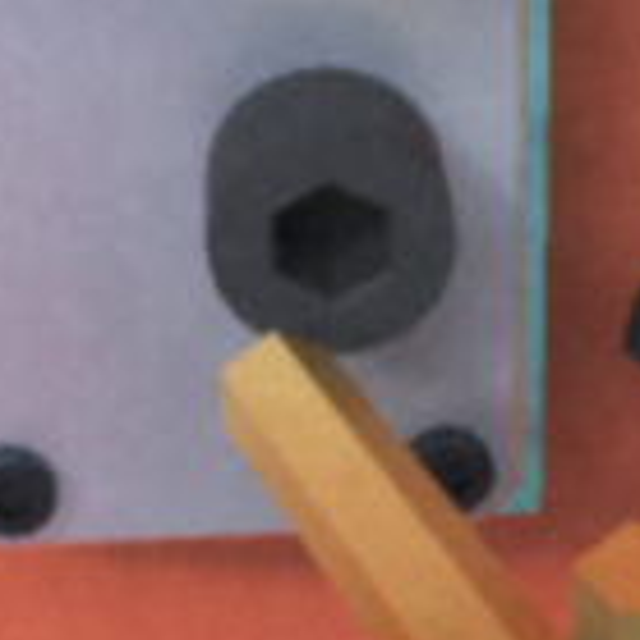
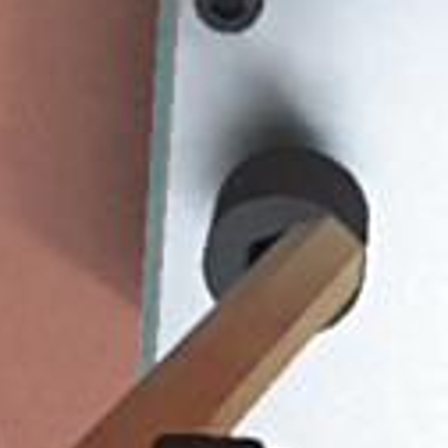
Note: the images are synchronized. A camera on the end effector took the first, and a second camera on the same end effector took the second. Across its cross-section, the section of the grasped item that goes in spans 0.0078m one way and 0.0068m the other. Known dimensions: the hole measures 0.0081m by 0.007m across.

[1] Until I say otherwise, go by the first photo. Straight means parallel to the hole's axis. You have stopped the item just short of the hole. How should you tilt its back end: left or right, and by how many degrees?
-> Left, 18°
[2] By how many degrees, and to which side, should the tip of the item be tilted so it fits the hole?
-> 18° to the right
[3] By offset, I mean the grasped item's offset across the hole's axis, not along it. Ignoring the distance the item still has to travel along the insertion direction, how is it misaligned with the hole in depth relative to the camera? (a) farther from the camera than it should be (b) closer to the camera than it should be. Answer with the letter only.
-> a
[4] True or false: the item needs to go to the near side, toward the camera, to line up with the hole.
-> True
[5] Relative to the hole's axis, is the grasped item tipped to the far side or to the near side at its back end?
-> far side
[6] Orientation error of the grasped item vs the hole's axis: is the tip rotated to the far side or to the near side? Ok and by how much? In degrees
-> 2° to the near side
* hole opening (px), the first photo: (332, 246)
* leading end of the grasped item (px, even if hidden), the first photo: (272, 384)
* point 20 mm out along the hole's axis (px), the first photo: (348, 404)
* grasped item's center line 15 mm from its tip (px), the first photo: (365, 507)
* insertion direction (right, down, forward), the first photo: [-0.14, -0.48, 0.87]
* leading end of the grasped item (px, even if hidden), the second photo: (327, 253)
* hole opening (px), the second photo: (283, 269)
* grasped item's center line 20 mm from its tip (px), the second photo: (232, 356)
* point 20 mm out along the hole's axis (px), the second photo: (262, 388)
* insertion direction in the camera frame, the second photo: [0.19, -0.47, 0.86]
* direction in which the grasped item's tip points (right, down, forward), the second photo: [0.49, -0.39, 0.78]
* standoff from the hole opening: 7 mm
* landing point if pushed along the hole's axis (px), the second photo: (332, 218)
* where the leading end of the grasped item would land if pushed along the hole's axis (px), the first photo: (270, 333)
